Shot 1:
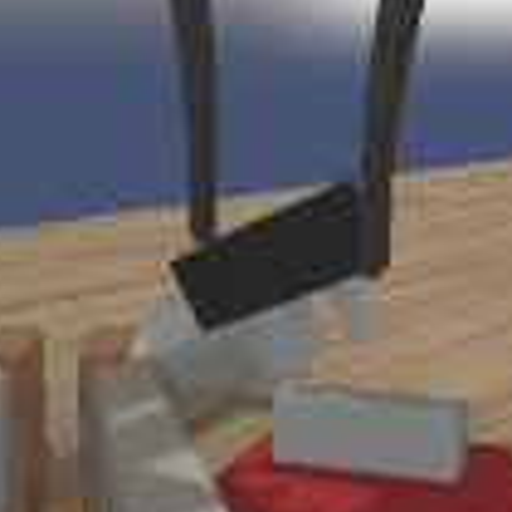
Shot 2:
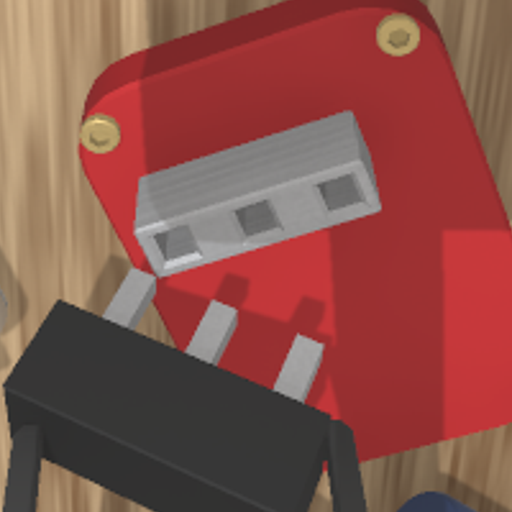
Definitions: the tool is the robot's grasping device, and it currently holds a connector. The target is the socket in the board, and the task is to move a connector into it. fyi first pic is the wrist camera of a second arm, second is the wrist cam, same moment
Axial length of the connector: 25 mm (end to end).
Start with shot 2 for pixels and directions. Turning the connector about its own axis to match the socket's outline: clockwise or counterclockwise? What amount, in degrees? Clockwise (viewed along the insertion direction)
Counterclockwise, 26°
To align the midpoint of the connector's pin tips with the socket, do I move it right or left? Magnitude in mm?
Right, 4.7 mm
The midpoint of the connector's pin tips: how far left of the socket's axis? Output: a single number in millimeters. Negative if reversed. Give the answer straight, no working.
4.7
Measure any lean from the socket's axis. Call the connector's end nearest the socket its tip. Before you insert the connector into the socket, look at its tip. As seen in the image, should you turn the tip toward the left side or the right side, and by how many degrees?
The left side, 24 degrees
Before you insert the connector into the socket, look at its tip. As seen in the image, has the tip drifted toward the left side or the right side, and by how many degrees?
The right side, 24 degrees
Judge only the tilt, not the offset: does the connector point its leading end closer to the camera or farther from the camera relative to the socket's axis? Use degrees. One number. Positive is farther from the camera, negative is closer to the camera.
-12
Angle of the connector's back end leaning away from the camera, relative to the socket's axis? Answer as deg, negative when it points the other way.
12
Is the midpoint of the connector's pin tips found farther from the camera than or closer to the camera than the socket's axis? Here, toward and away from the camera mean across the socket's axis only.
Farther
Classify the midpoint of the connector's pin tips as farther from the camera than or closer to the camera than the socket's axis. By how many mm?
Farther, 8.6 mm
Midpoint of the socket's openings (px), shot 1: (370, 396)
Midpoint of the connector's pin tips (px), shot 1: (319, 356)
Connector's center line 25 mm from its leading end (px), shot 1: (257, 222)
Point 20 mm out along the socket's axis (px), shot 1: (373, 282)
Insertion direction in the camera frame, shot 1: [-0.01, 0.96, 0.28]
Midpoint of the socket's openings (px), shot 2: (256, 222)
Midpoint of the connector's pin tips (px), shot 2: (224, 312)
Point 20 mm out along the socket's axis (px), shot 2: (262, 327)
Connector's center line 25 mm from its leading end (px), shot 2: (140, 477)
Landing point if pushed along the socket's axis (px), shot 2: (223, 272)
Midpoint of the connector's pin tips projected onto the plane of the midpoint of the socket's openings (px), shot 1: (319, 401)
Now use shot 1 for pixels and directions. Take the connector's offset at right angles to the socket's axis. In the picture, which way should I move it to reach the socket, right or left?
right
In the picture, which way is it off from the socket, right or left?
left
